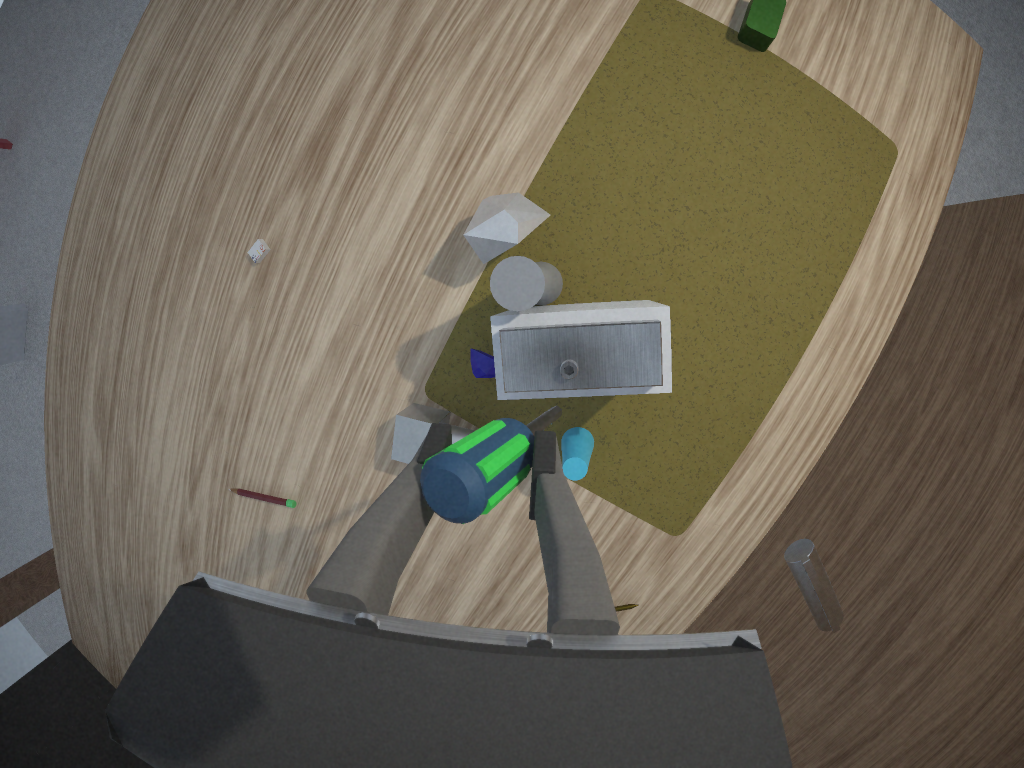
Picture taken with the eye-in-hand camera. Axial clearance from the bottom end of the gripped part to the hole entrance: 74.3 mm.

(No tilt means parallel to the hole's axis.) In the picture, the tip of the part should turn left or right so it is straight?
left
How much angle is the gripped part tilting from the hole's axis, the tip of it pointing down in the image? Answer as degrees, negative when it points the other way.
0
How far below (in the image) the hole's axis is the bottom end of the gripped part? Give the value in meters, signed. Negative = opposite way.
0.0038
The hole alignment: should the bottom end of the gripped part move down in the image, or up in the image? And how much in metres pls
0.0038 m up
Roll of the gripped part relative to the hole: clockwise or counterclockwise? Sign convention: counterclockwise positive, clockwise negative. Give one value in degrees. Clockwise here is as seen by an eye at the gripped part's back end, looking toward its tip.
-9
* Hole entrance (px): (569, 370)
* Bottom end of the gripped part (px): (556, 411)
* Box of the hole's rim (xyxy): [564, 365, 573, 375]
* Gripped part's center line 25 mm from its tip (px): (535, 427)
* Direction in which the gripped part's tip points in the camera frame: [0.41, -0.19, 0.89]
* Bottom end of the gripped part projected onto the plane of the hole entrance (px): (566, 377)
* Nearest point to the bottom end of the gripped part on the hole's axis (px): (560, 402)
